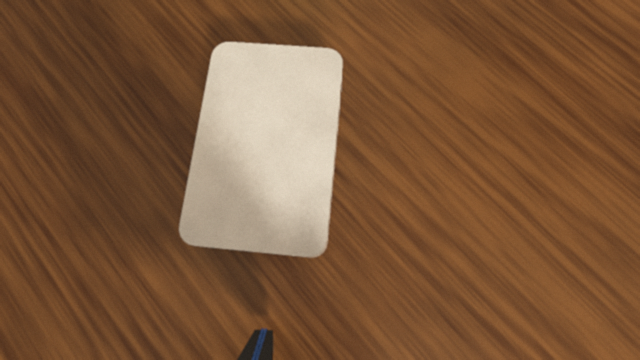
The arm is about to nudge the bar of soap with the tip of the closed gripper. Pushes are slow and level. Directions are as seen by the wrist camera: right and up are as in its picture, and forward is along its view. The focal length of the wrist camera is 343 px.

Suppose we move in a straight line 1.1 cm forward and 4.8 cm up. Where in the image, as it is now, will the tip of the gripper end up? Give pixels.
(269, 201)

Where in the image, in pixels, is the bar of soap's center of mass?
(270, 150)

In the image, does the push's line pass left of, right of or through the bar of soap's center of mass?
Through it

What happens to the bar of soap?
It slides along with almost no turn.

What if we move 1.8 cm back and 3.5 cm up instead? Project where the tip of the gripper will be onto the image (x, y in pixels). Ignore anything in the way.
(255, 249)

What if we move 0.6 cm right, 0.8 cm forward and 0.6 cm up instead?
(282, 311)
